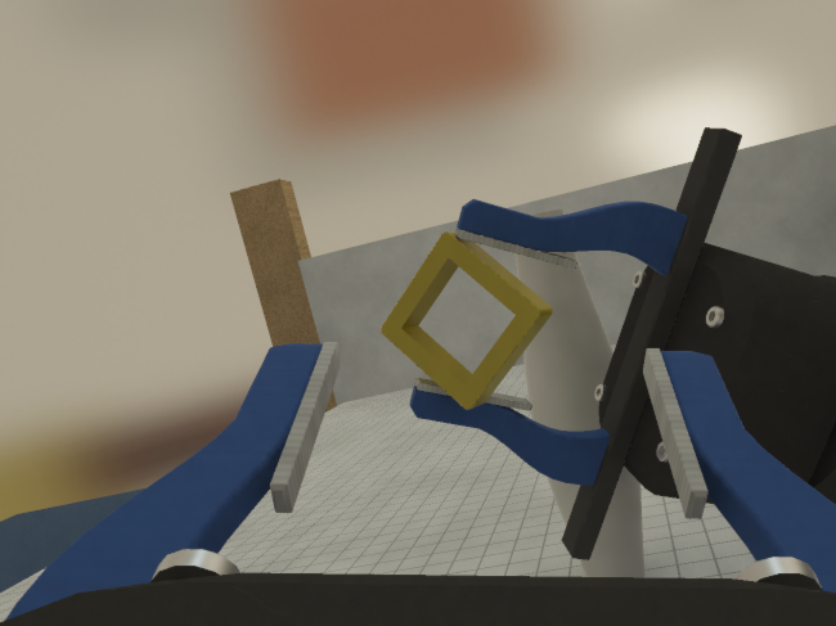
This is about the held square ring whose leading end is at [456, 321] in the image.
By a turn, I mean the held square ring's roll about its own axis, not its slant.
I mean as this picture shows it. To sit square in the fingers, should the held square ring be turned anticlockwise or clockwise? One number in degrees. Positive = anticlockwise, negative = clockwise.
20

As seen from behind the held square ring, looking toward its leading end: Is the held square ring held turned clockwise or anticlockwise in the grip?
anticlockwise

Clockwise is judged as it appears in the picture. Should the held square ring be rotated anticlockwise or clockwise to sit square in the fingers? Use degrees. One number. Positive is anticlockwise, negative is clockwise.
20
